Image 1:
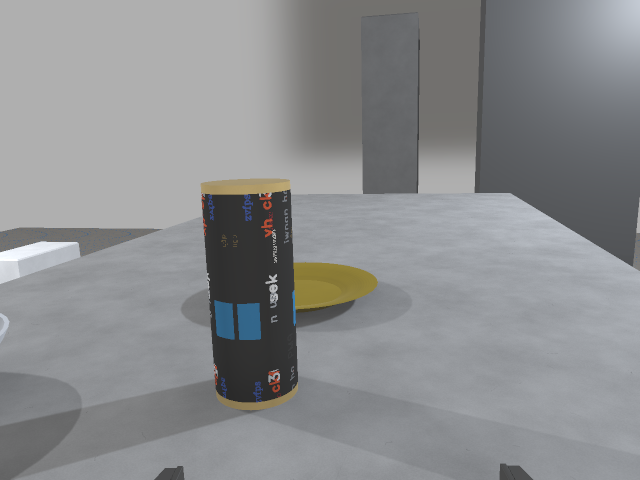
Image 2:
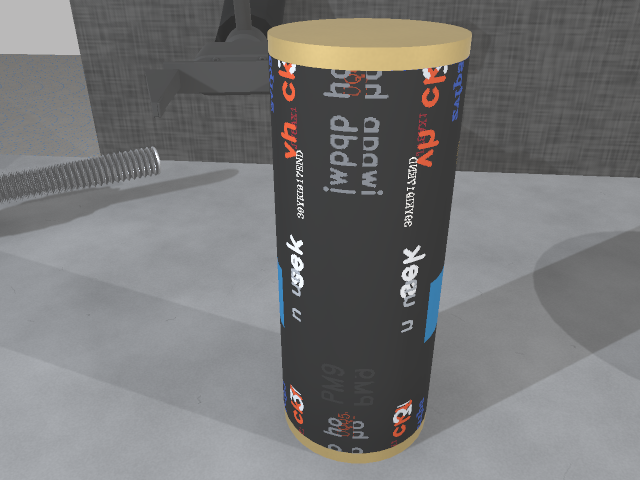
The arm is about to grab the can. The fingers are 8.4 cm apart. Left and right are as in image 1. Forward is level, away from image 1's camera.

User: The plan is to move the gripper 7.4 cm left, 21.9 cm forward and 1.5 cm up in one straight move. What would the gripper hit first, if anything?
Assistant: The can
